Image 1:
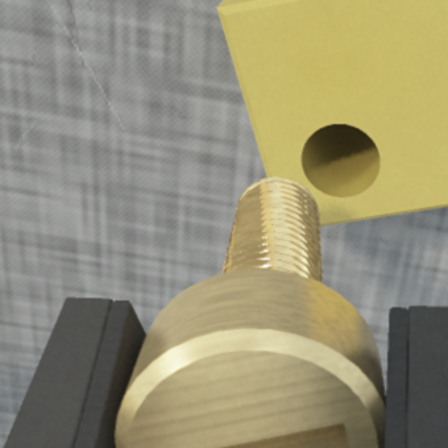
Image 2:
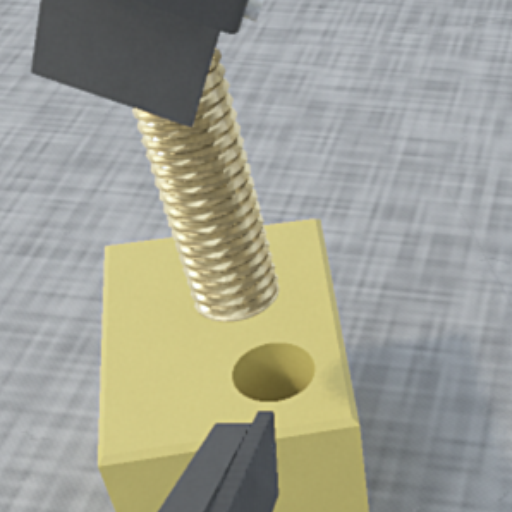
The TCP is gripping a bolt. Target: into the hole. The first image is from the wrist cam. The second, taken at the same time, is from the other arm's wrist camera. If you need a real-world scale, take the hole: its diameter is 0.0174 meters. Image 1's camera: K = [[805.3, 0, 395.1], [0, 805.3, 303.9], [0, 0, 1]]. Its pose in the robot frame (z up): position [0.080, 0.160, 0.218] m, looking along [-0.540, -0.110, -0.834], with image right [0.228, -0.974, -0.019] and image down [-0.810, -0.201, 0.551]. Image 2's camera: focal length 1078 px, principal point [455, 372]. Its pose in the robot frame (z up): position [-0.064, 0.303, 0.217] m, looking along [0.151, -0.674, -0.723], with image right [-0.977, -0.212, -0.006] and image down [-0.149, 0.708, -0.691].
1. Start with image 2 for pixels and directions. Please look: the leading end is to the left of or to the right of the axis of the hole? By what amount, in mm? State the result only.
Left, 4.0 mm
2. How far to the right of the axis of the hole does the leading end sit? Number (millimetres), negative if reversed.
-4.0
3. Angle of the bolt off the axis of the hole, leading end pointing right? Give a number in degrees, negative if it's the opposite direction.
3.7
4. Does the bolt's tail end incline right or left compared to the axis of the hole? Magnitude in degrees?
Left, 3.7 deg
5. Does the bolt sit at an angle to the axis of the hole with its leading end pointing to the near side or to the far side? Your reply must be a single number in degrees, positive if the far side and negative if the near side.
-7.5
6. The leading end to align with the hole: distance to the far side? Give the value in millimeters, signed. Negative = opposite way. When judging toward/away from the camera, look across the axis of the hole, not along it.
8.7
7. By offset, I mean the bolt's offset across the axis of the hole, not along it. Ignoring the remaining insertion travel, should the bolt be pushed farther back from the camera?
Yes.
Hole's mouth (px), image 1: [340, 161]
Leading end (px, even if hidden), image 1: [278, 215]
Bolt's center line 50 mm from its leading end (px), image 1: [264, 355]
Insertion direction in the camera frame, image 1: [0.02, -0.55, 0.83]
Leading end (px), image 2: [238, 298]
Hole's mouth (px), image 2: [273, 371]
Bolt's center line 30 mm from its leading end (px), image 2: [196, 152]
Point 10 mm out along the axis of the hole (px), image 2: [267, 337]
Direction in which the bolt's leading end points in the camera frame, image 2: [0.10, 0.76, 0.64]
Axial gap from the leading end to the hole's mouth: 29.4 mm
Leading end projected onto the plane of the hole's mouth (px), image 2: [260, 405]
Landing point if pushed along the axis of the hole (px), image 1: [297, 153]
